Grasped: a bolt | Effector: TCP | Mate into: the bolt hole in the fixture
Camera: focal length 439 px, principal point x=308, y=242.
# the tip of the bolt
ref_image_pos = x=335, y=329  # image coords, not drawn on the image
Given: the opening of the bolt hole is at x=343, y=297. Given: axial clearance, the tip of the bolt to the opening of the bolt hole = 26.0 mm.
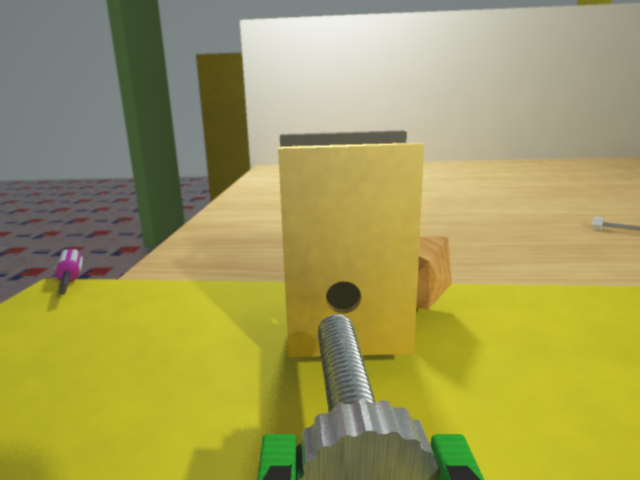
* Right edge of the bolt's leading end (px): x=352, y=326
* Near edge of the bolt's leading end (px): x=333, y=314
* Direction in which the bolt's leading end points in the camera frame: [-0.06, -0.36, 0.93]
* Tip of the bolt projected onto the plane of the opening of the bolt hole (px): x=332, y=302
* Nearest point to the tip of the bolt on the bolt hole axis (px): x=348, y=323
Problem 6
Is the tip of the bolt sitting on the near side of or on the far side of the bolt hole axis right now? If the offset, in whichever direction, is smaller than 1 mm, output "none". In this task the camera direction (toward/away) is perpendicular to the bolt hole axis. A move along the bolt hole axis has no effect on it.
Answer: Far side
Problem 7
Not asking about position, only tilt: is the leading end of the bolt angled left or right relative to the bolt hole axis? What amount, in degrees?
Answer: 3 deg left
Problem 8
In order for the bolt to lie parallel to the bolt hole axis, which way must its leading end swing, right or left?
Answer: Right
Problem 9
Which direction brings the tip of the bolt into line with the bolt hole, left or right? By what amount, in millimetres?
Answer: 6 mm right
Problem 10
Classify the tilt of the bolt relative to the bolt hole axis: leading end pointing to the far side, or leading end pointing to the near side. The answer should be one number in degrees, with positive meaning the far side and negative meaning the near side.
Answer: -4
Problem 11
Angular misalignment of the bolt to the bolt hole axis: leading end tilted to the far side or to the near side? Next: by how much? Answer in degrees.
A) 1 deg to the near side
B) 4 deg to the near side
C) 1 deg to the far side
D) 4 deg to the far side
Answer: B
